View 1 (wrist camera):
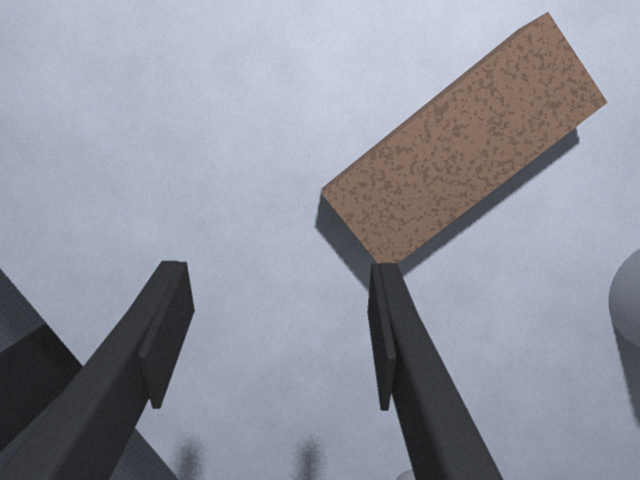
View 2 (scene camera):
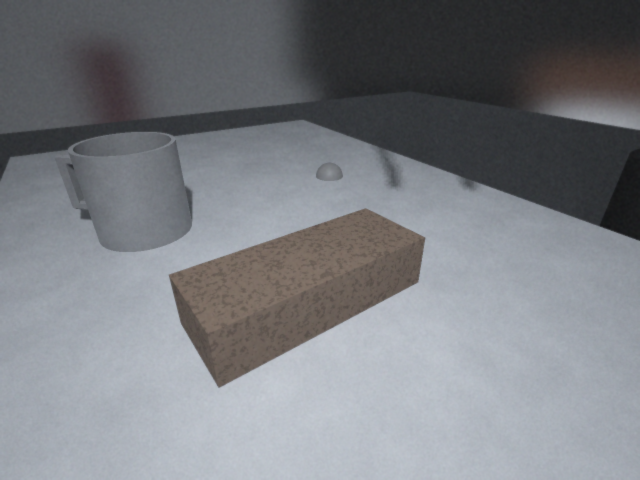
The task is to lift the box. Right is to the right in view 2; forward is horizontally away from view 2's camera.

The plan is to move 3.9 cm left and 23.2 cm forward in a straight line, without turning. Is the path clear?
Yes.
